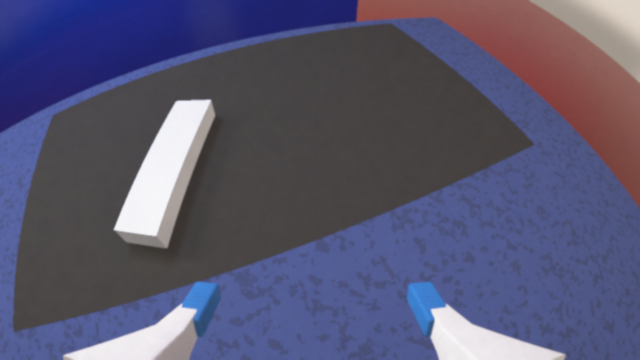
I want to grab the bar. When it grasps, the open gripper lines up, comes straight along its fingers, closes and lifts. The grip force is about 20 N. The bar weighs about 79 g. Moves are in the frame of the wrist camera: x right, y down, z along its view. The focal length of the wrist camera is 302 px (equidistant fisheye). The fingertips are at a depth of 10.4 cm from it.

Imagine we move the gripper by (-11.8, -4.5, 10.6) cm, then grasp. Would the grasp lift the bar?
Yes.

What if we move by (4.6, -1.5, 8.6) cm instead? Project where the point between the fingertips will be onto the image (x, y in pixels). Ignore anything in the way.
(388, 221)
